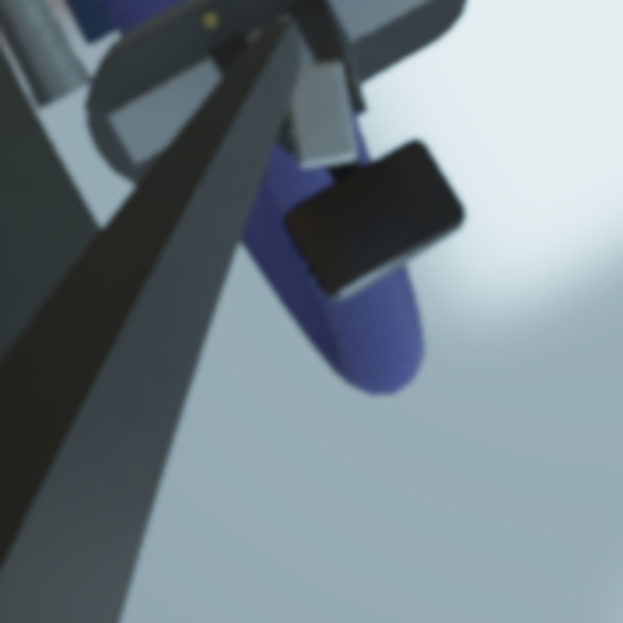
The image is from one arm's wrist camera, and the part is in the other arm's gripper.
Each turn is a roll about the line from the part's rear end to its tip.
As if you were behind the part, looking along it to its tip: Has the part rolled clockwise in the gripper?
no
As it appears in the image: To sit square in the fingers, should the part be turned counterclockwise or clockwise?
counterclockwise
